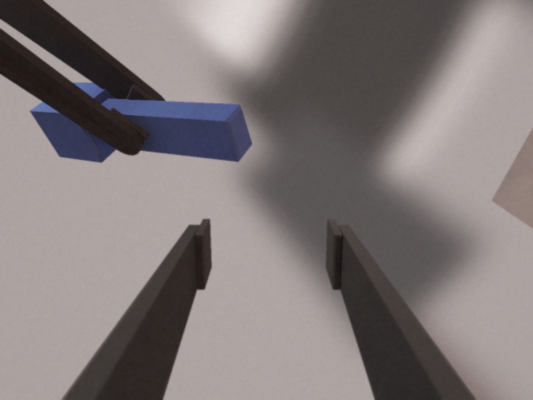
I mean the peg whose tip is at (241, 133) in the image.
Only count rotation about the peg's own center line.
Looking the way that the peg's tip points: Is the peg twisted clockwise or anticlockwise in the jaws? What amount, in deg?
anticlockwise, 7.1 degrees
